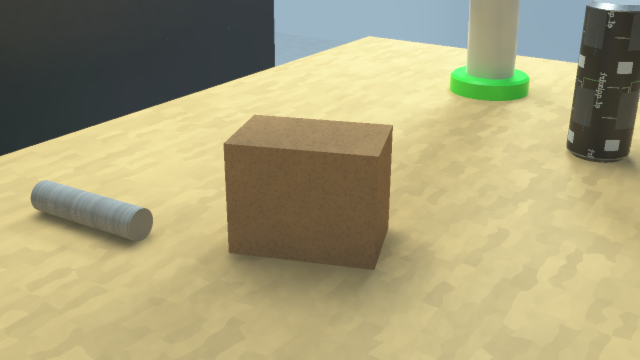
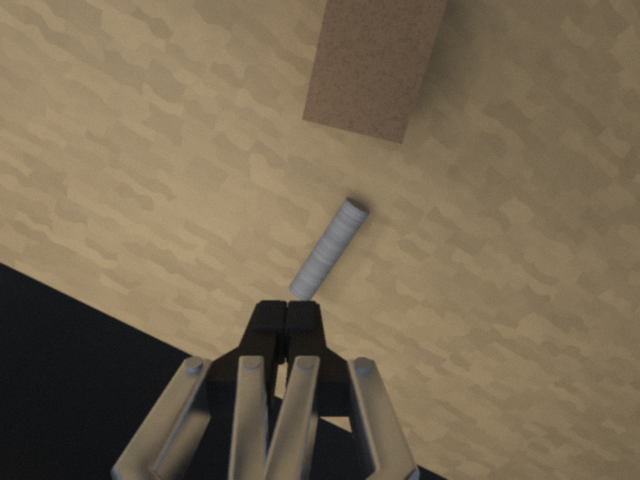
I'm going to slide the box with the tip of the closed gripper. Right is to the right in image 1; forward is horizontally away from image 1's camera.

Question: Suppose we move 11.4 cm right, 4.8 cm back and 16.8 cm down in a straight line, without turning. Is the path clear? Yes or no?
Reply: No
